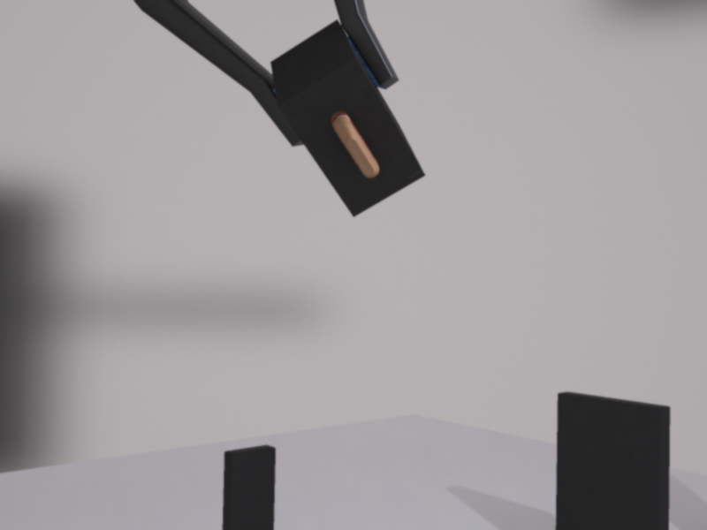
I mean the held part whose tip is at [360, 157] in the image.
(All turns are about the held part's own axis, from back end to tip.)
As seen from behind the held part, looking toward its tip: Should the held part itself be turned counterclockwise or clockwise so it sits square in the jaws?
clockwise
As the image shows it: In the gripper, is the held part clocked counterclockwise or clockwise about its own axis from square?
clockwise
